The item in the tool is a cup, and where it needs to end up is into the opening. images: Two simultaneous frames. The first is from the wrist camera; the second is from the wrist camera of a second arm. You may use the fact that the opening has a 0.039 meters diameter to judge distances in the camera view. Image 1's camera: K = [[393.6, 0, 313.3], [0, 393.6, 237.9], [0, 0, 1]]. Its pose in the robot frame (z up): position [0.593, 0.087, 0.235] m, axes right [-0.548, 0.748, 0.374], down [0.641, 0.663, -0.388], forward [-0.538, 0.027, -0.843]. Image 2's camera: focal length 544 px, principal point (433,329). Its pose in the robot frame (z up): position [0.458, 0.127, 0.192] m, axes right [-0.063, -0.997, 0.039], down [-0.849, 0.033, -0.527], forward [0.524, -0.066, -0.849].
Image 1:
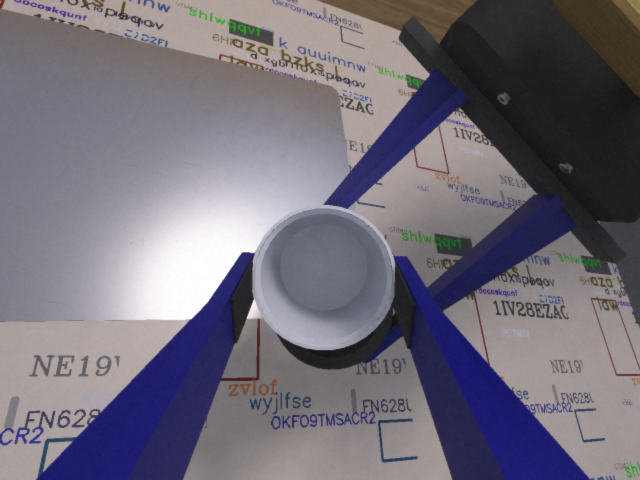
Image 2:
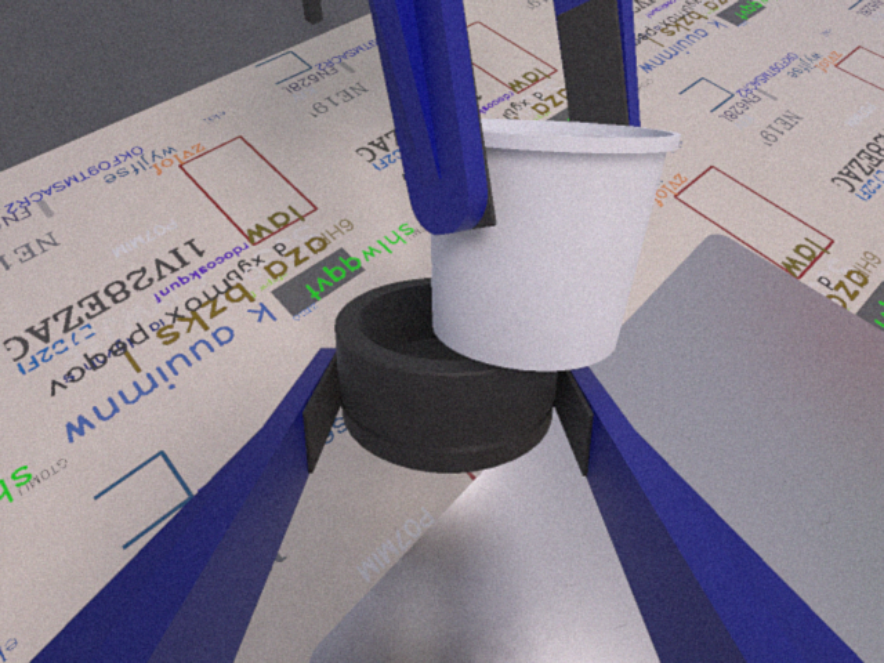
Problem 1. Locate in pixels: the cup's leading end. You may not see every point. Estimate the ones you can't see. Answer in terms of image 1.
(323,266)

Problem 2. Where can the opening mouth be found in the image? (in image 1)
(332,309)

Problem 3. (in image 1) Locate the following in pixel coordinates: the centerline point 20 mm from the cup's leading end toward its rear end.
(323,271)

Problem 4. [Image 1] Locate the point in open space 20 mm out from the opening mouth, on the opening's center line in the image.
(336,320)

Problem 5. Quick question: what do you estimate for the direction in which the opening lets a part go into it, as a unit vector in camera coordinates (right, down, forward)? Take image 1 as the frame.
[-0.03, -0.01, 1.00]

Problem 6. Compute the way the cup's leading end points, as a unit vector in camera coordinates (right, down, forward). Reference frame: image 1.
[0.03, -0.01, 1.00]

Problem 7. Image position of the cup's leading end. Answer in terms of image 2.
(523,328)

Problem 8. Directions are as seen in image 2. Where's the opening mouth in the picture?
(447,316)

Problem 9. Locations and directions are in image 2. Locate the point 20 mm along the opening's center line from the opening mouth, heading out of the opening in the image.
(449,226)

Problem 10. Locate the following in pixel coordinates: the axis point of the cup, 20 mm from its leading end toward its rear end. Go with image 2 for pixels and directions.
(533,229)

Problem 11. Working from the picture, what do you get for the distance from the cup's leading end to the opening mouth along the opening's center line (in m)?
0.0017

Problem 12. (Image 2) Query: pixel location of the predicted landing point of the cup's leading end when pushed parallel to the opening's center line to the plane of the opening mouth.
(522,335)

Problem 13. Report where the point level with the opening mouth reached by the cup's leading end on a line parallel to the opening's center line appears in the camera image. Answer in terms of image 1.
(323,266)

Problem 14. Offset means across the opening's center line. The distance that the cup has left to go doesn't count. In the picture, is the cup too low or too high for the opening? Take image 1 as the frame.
It's too high in the picture.

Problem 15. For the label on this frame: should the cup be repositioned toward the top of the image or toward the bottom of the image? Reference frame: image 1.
Bottom

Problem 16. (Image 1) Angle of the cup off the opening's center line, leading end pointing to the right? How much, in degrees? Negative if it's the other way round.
3

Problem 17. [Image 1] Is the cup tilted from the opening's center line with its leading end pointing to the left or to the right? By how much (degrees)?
3 deg right

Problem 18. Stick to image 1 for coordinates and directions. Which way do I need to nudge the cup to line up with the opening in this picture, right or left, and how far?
Right, 3.7 mm

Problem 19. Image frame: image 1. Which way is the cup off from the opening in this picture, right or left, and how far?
Left, 3.7 mm

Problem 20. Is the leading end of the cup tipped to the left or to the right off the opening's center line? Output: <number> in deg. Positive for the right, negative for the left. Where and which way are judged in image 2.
-2

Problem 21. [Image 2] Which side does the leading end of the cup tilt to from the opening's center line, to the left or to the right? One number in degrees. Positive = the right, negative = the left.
-2
